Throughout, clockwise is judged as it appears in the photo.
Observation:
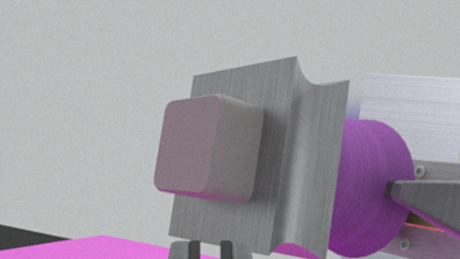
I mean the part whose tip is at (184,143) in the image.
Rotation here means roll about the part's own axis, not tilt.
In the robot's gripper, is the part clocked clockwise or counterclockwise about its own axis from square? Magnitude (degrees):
4.3° counterclockwise
